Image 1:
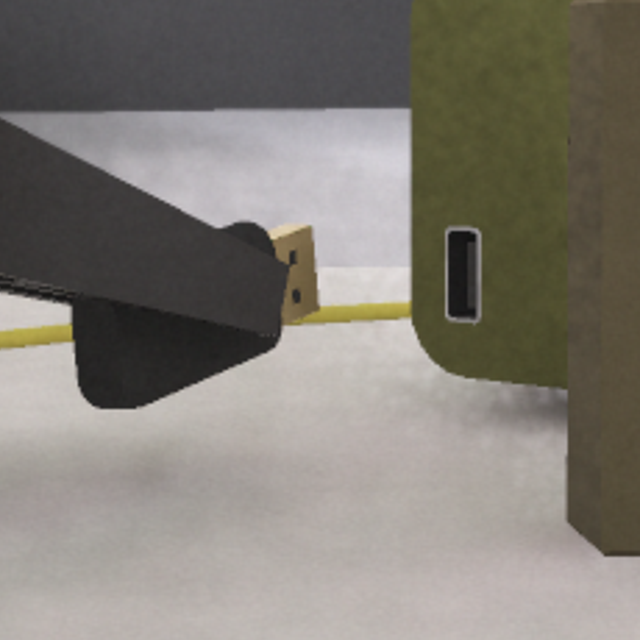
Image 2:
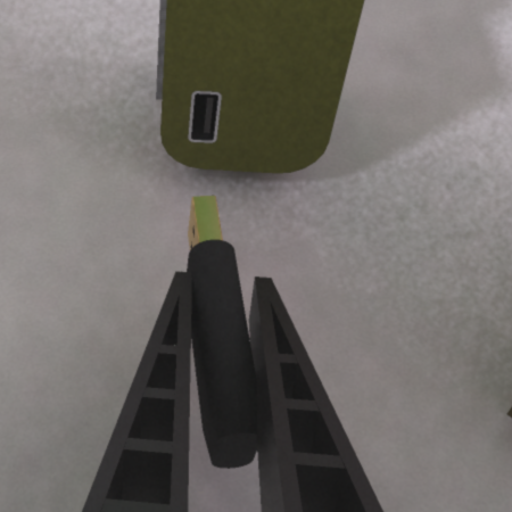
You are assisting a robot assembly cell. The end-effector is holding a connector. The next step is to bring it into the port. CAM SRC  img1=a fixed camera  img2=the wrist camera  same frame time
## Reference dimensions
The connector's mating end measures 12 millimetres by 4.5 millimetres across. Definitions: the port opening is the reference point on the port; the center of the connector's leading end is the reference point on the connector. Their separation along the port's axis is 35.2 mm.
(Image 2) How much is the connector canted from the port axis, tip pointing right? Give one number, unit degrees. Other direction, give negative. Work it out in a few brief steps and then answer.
Tip at (201, 215)
30 mm back along its center line: (221, 353)
If it were straight, that would be at (196, 340)
The difference has a component of 25.2 px right
At about 6.01 px/mm, that's 25.2 / 6.01 = 4.2 mm
Its back end leans asin(4.2 / 30) = 8° that way, so its tip points left
Answer: -8
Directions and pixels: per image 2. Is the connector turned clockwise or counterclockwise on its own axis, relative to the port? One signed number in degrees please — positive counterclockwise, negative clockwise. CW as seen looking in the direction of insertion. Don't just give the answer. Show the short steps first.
Across its tip, its midline runs from (189, 215) to (212, 214)
Matched to the port, that would run from (189, 215) to (212, 214)
So it's rolled about 0°
Answer: 0
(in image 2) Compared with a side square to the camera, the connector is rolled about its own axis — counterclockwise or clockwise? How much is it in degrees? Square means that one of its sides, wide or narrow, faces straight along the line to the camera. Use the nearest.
10 degrees clockwise
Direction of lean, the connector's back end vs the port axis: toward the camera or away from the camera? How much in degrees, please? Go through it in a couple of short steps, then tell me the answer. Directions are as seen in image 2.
If it were straight, the connector would be seen about 44° from end-on
It's seen about 52° from end-on
Its back end leans 52 - 44 = 8° away from the camera, so its tip points toward the camera
Answer: 8 degrees away
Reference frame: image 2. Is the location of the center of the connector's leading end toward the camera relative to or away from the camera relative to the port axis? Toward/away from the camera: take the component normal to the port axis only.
Toward
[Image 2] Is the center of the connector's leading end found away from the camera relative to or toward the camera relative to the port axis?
Toward
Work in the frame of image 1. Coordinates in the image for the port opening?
(463, 274)
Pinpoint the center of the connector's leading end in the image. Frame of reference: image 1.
(302, 267)
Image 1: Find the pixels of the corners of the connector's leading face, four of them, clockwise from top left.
(284, 223), (313, 224), (320, 311), (292, 309)
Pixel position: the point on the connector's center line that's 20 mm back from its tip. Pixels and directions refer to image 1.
(221, 299)
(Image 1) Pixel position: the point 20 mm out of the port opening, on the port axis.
(375, 284)
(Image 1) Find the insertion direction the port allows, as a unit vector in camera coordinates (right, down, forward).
[0.75, -0.05, 0.66]
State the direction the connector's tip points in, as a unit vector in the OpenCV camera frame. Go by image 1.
[0.63, -0.19, 0.75]
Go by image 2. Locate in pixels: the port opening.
(204, 117)
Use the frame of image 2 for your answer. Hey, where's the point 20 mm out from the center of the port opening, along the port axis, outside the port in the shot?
(202, 176)
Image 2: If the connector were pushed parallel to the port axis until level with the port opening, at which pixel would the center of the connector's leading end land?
(205, 104)
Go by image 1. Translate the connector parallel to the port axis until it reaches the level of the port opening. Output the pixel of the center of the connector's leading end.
(462, 250)
